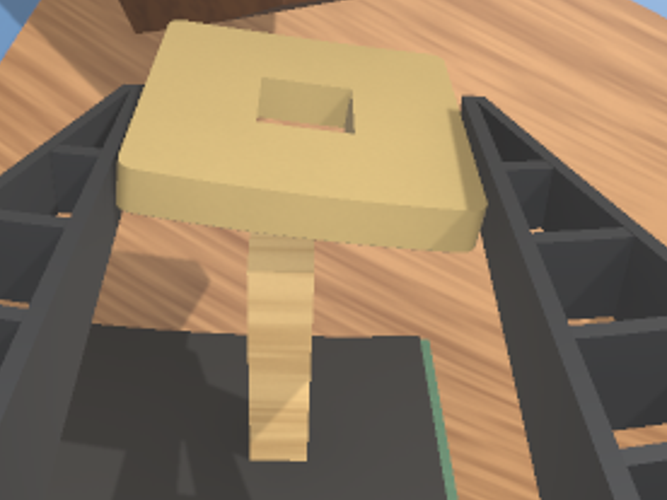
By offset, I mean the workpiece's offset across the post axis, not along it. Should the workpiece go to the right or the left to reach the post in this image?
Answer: The left
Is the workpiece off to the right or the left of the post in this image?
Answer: The right
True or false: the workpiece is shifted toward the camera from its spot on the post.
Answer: True
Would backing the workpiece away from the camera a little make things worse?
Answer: No
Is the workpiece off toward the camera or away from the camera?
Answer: toward the camera
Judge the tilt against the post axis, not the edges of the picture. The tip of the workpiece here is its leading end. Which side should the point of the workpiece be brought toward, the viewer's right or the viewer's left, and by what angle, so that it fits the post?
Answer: The viewer's right, 6°
